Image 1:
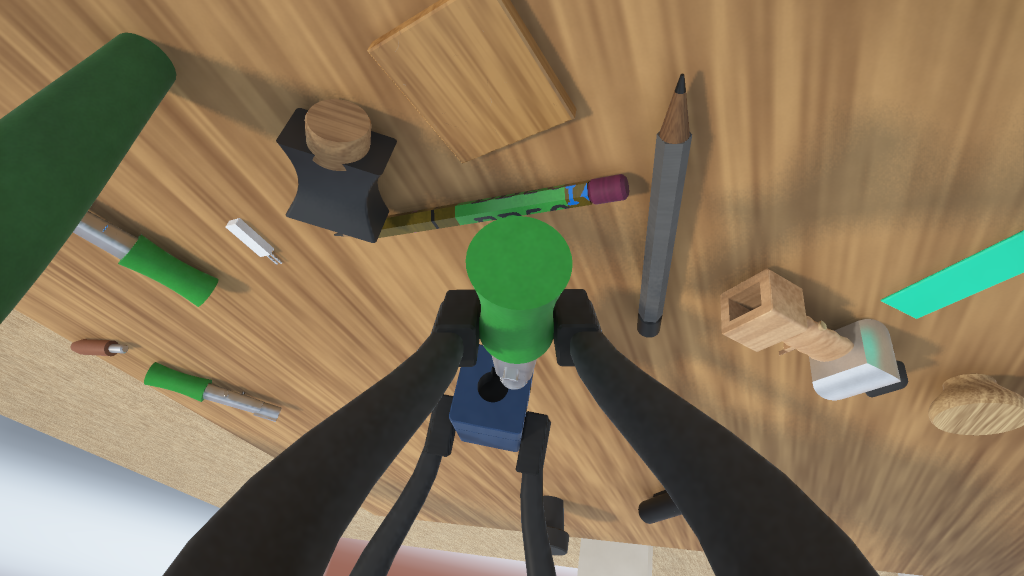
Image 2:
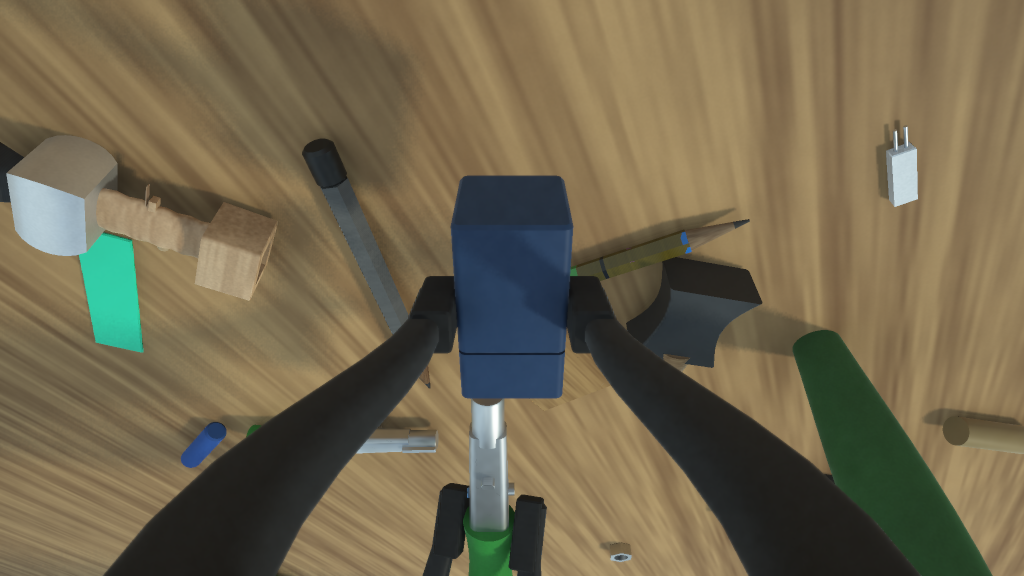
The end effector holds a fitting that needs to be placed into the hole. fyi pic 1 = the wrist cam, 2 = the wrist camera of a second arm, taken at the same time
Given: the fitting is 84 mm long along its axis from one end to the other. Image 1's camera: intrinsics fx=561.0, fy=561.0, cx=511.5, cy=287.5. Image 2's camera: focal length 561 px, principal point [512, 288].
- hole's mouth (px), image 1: [493, 386]
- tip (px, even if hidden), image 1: [514, 374]
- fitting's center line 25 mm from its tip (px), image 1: [515, 354]
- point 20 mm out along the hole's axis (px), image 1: [491, 369]
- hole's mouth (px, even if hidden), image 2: [512, 362]
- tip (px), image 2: [487, 394]
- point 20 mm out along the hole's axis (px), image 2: [512, 420]
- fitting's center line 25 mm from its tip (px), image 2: [488, 463]
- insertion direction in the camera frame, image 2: [0.00, -0.84, -0.54]
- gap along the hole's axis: 12.5 mm
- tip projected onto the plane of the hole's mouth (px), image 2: [486, 357]
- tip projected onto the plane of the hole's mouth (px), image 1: [514, 385]
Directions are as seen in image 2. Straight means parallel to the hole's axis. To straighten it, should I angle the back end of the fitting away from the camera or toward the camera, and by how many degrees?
Away from the camera, 2.8 degrees
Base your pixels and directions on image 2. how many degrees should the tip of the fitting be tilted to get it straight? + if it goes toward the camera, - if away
+2.8°
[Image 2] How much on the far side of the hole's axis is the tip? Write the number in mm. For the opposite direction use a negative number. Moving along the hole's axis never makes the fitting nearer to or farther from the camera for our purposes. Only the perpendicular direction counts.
2.0
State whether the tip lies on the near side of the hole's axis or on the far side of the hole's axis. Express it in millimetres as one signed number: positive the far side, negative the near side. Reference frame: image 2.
2.0
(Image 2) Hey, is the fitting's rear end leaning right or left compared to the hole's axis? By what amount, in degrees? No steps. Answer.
0.6° left
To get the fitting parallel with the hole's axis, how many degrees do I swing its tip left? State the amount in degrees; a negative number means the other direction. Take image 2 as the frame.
0.6
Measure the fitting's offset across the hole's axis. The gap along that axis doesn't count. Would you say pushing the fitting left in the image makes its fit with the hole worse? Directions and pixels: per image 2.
Yes
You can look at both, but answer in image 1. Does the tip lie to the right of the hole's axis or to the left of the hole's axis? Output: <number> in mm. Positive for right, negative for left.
6.5
